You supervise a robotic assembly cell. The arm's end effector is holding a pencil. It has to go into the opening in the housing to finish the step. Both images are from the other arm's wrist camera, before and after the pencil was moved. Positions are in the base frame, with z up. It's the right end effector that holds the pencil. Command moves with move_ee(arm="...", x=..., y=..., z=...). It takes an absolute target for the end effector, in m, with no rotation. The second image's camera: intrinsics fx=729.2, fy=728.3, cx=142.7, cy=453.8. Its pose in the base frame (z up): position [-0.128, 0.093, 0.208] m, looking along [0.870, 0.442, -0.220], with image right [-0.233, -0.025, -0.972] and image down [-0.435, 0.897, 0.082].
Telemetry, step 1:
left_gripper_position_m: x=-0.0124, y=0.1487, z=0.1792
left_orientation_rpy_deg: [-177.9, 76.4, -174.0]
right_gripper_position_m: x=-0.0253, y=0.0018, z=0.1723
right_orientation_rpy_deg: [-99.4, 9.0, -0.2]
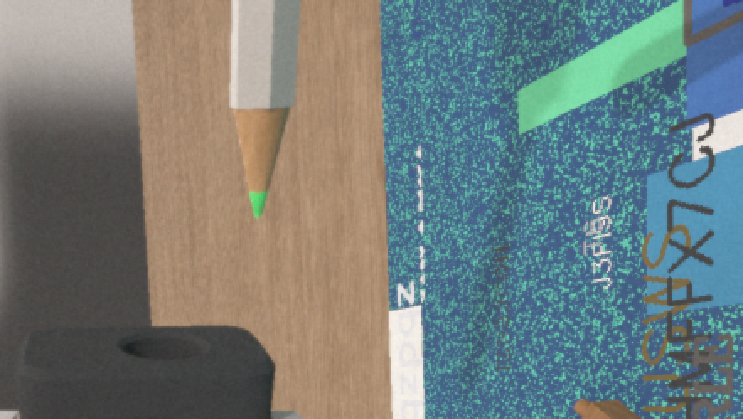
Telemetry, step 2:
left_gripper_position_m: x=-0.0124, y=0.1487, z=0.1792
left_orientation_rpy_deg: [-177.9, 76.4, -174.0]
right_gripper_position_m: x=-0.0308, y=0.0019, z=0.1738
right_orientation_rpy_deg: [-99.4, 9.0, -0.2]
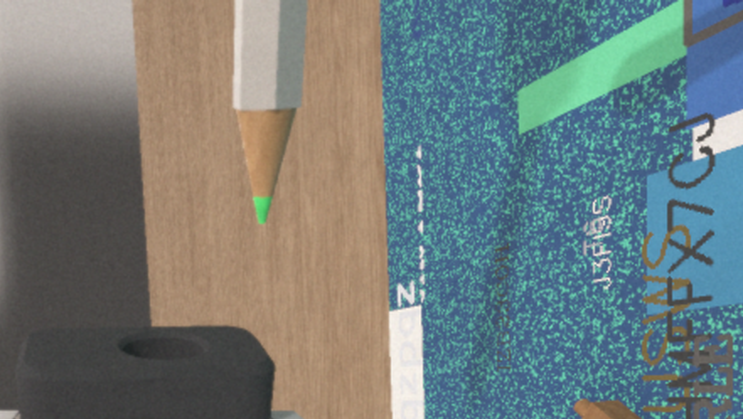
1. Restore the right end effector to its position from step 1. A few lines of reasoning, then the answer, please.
Now at x=-0.0308, y=0.0019, z=0.1738
Move by x=0.0055, y=-0.0001, z=-0.0015
x: -0.0308 + 0.0055 = -0.0253
y: 0.0019 - 0.0001 = 0.0018
z: 0.1738 - 0.0015 = 0.1723
Answer: move_ee(arm="right", x=-0.0253, y=0.0018, z=0.1723)
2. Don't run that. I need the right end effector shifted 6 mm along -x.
move_ee(arm="right", x=-0.0368, y=0.0019, z=0.1738)
